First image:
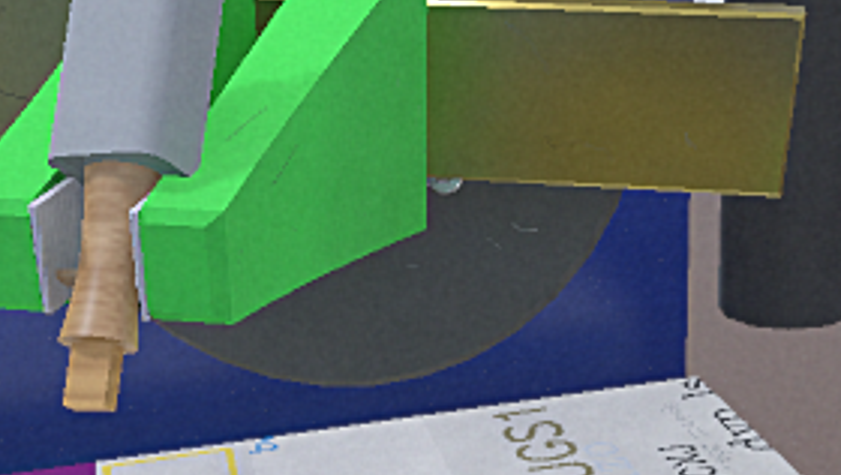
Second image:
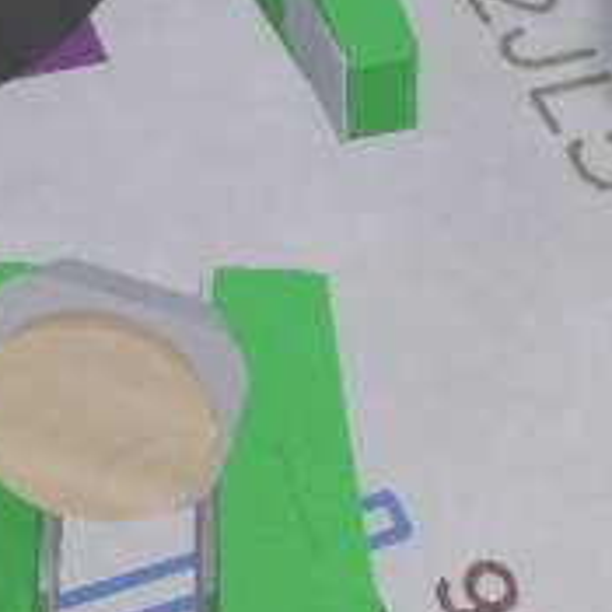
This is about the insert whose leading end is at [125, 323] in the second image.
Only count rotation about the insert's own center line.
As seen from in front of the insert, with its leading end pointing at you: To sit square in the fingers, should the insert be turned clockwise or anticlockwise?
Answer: Clockwise
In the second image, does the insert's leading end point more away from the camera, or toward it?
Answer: Away
